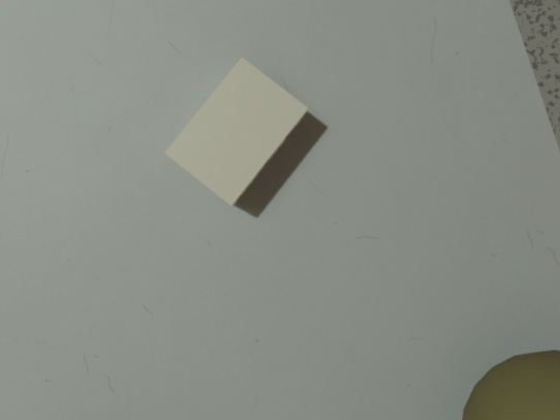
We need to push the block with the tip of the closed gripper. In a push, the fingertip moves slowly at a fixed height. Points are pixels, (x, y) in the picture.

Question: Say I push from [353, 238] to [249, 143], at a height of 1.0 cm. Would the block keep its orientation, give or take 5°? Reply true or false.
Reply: true
